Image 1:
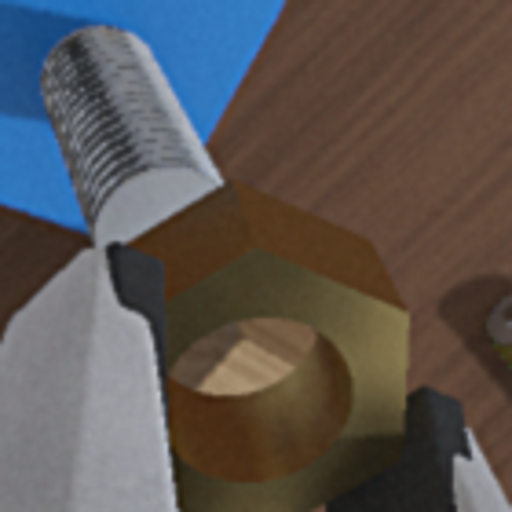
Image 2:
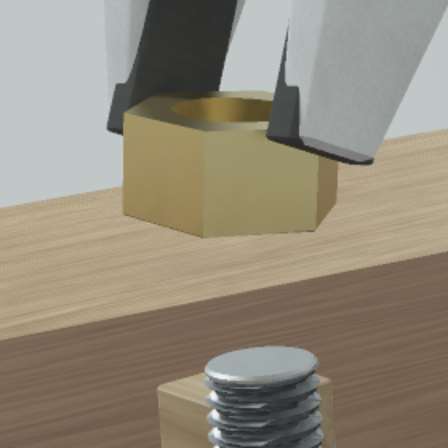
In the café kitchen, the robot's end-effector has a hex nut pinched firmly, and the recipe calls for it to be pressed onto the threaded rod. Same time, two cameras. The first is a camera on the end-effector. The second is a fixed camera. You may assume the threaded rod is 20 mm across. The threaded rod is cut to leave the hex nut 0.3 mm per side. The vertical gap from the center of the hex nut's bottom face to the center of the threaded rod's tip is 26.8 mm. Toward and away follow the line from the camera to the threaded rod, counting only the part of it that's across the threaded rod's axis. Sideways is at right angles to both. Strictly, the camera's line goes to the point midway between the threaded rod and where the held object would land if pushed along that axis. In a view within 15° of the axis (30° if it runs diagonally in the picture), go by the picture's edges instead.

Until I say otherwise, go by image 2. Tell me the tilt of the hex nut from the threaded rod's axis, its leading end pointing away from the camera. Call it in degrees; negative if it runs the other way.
+5.2
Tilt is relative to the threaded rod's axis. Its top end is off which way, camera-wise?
Toward the camera.
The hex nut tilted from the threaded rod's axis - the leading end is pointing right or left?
Left
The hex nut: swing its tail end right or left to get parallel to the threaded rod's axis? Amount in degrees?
Left, 5.6°
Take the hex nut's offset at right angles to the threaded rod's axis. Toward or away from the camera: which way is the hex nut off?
Toward the camera
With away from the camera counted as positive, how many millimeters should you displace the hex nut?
2.2 mm
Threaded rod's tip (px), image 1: (165, 231)
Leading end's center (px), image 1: (234, 320)
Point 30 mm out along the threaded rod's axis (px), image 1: (222, 359)
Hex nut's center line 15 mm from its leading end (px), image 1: (254, 392)
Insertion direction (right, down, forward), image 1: [-0.25, -0.46, 0.85]
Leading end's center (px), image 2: (232, 209)
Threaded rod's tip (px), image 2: (260, 361)
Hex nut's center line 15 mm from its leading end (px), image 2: (234, 121)
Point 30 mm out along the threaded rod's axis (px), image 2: (248, 187)
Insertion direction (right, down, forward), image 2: [0.06, 0.99, 0.11]
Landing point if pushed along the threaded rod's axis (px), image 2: (243, 366)
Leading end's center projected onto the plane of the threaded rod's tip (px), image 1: (181, 210)
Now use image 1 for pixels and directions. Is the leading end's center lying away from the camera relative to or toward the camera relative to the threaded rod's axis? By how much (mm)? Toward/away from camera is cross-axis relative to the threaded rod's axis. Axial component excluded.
Toward, 1.9 mm
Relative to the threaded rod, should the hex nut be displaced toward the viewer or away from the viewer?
Away from the viewer
